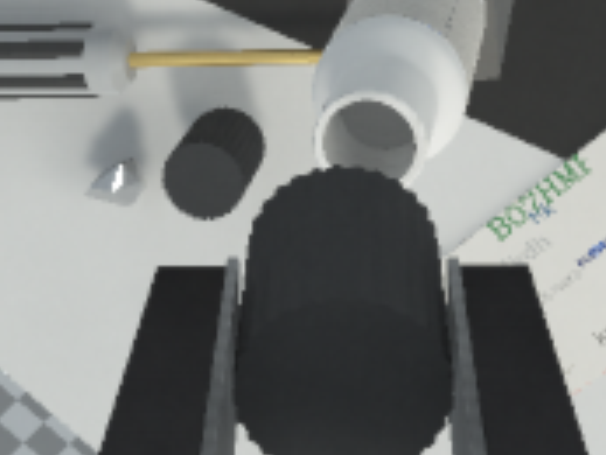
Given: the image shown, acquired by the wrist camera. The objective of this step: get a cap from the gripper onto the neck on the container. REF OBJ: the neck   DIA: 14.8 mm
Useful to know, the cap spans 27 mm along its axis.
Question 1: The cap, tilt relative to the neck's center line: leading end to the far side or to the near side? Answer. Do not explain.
near side
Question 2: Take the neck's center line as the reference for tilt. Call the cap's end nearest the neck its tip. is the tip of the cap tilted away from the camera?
no
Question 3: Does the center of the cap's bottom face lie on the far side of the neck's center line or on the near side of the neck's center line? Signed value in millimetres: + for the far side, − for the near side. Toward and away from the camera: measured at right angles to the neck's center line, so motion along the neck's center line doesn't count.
3
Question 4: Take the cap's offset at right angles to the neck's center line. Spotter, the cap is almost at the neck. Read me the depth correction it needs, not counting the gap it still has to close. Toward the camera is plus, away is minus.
+3 mm
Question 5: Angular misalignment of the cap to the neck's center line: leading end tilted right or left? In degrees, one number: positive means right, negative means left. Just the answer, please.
-10
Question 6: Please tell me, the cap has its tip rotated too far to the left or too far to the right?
Too far to the left.
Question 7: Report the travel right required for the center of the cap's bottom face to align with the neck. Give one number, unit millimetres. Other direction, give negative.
-2
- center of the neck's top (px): [368, 144]
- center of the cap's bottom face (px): [343, 249]
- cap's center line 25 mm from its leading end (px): [343, 379]
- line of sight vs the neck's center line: 22 degrees
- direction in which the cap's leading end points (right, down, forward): [-0.01, -0.41, 0.91]
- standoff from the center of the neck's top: 24 mm
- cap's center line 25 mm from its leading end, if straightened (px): [303, 357]
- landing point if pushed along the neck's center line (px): [371, 171]
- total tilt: 10 degrees
